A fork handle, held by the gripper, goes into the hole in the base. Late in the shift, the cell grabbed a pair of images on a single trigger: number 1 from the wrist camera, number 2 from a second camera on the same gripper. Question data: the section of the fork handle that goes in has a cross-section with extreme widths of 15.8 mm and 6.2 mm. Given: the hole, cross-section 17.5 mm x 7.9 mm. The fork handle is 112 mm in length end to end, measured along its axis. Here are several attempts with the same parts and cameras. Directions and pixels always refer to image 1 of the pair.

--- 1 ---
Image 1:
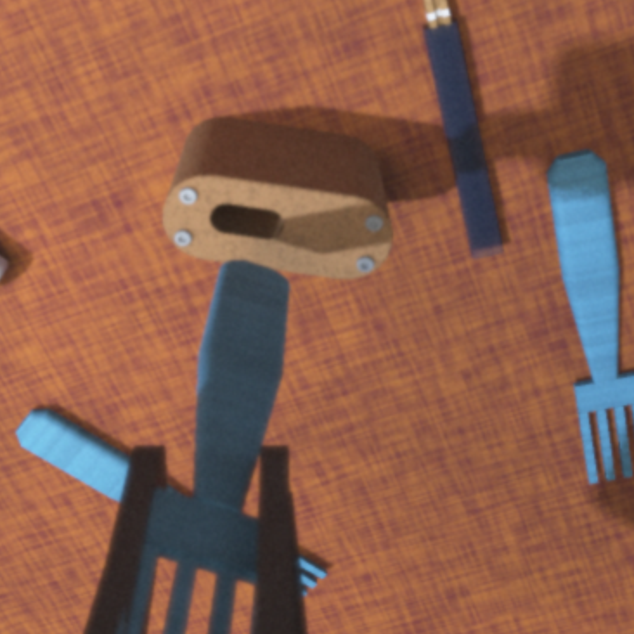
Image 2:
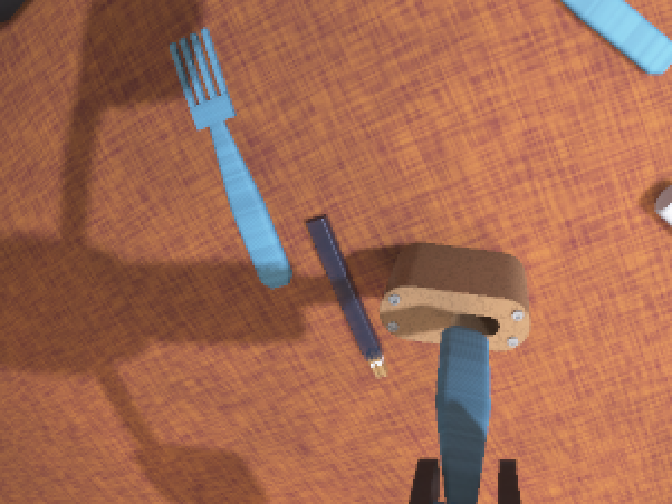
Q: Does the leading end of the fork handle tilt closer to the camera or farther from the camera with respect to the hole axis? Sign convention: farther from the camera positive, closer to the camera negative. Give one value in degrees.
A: +2
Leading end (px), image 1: (255, 271)

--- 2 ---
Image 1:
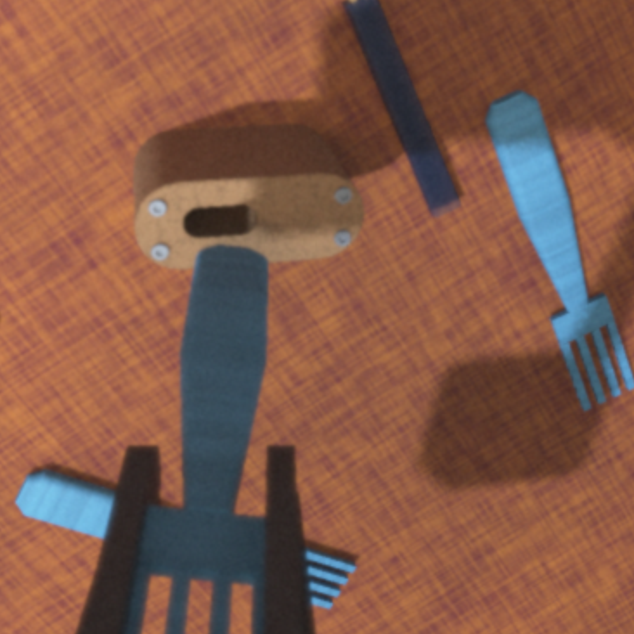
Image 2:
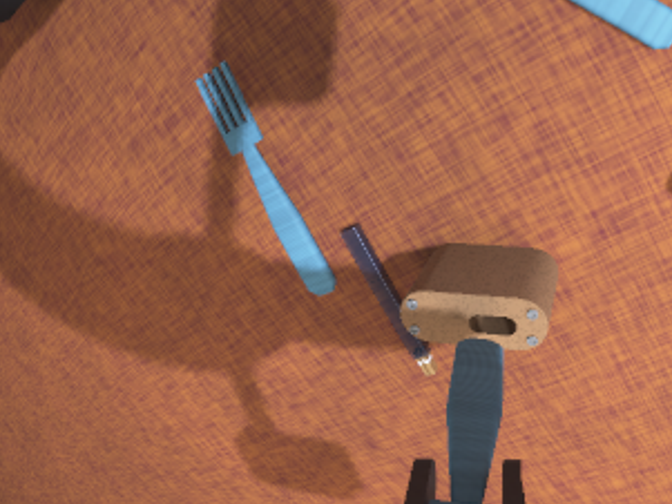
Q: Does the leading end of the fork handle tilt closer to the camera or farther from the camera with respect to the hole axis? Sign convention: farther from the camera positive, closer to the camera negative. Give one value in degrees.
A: -3
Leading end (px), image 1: (233, 252)

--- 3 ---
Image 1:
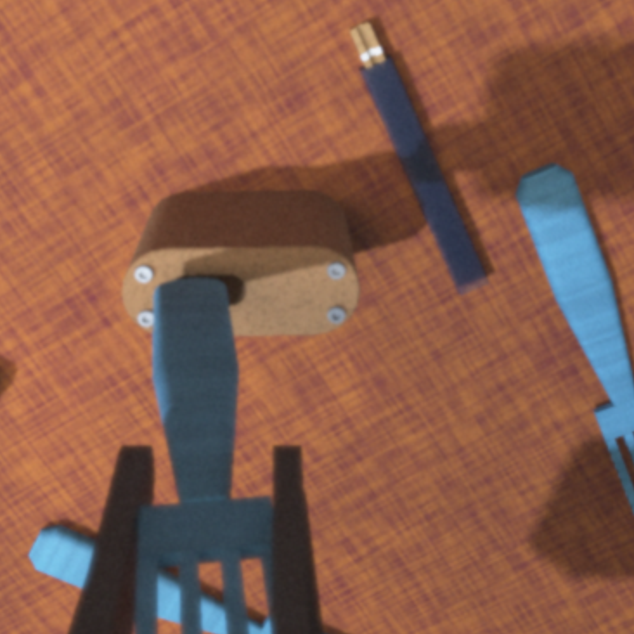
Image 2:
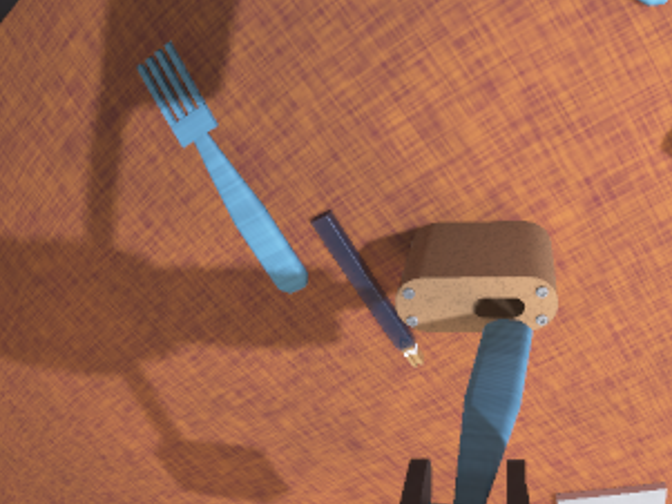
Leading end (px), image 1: (189, 286)

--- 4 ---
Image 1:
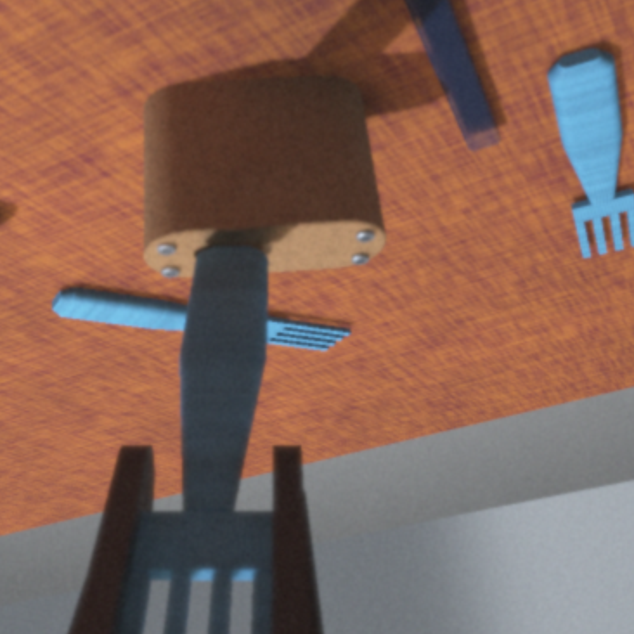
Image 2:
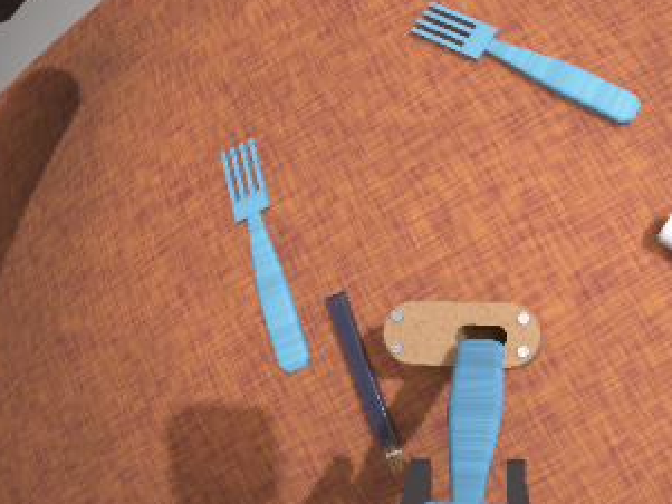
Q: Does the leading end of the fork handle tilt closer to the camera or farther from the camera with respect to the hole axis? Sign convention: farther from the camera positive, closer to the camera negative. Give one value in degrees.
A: +33
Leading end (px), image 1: (233, 252)

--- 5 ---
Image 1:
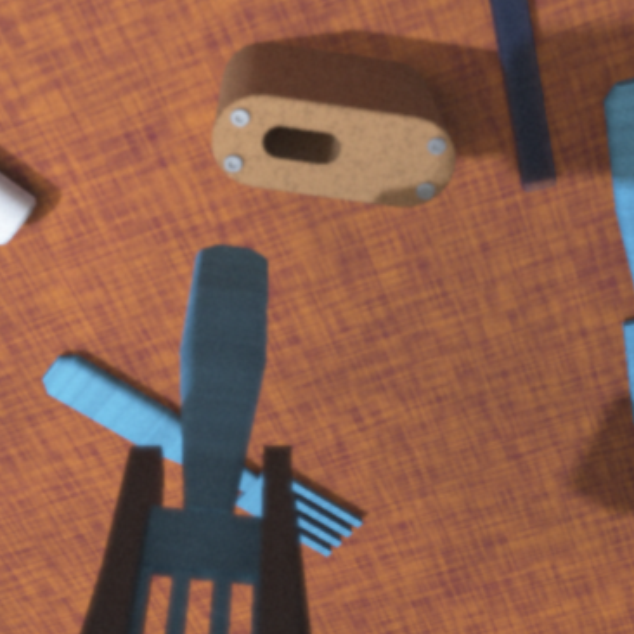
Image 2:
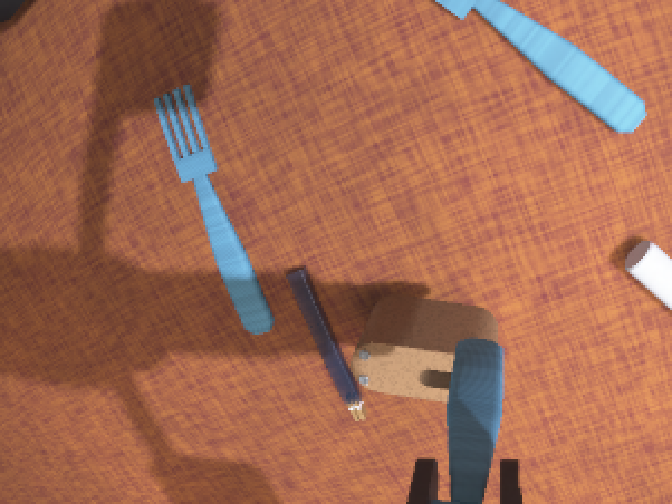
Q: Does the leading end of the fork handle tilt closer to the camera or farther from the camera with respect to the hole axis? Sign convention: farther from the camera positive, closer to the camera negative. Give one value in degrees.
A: 0
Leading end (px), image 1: (233, 252)

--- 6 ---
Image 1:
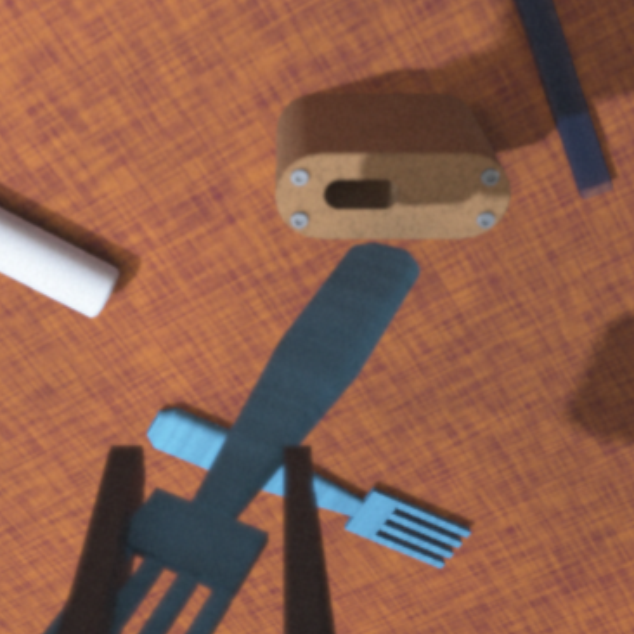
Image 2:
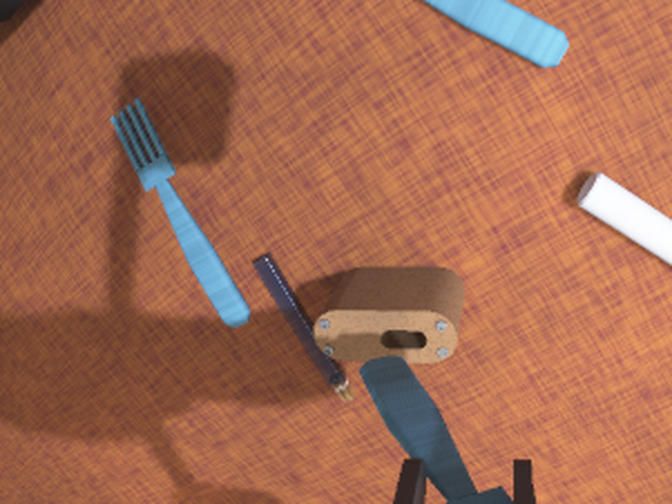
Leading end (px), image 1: (390, 252)
